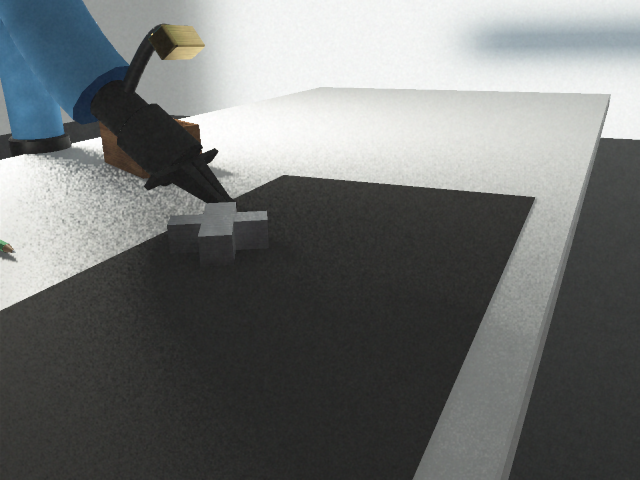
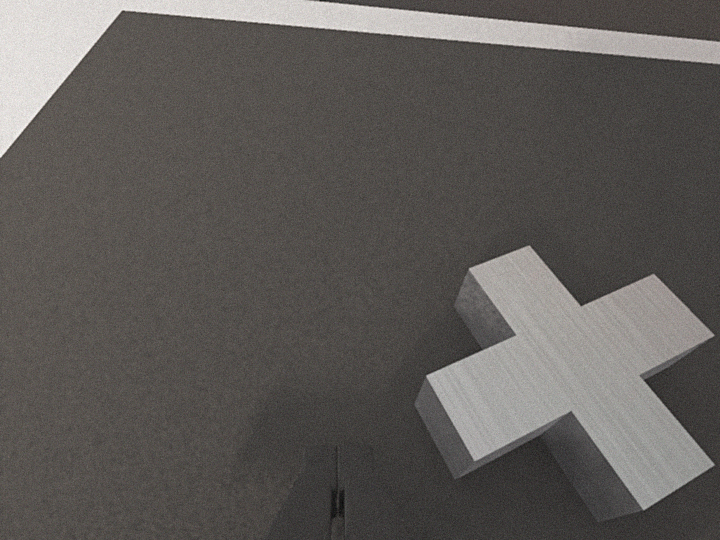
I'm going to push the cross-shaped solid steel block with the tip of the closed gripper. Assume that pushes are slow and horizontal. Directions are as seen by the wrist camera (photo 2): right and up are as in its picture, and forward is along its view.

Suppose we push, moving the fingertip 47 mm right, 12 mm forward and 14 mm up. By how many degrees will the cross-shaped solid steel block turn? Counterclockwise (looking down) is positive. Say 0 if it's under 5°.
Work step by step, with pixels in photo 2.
The push goes from [338, 458] to [486, 401].
In photo 2, it goes mostly right.
The center of mass is at [560, 370]. Projected to the push's height, it's at [555, 375].
The push's line passes through the center of mass.
Pushing right, through the center of mass, slides it with almost no turn.
Answer: 0

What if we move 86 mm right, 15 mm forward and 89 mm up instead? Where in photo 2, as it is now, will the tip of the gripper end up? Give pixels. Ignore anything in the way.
[599, 171]
